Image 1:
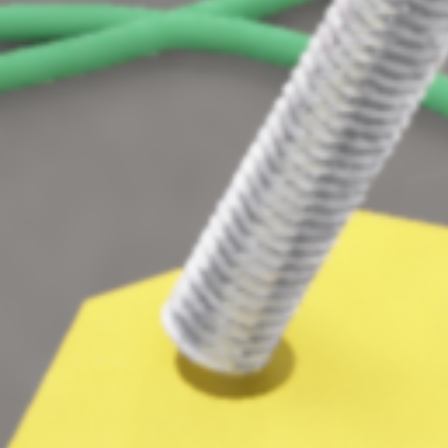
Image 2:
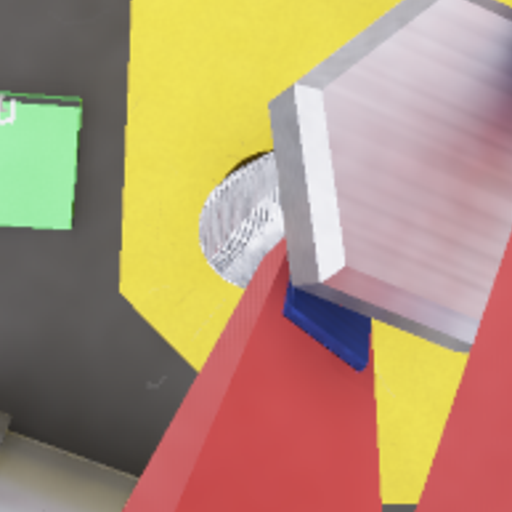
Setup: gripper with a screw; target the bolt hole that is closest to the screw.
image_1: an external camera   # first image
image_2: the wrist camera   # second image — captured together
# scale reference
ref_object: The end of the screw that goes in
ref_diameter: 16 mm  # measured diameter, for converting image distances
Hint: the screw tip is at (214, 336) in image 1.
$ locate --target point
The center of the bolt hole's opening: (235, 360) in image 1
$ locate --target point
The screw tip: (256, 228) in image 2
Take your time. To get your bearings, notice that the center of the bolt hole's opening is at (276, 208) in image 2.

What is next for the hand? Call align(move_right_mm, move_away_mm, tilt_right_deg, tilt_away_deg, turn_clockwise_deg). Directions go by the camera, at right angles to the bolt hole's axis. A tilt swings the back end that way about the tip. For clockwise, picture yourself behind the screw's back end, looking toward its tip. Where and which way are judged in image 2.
align(2.6, -1.8, -11, 22, 0)
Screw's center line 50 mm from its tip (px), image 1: (374, 56)
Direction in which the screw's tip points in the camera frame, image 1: [-0.41, 0.73, 0.55]
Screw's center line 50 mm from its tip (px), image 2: (346, 199)
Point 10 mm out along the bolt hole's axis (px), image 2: (275, 232)
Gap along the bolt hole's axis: 3.1 mm
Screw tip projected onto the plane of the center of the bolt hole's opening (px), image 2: (256, 221)
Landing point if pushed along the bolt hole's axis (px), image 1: (214, 353)
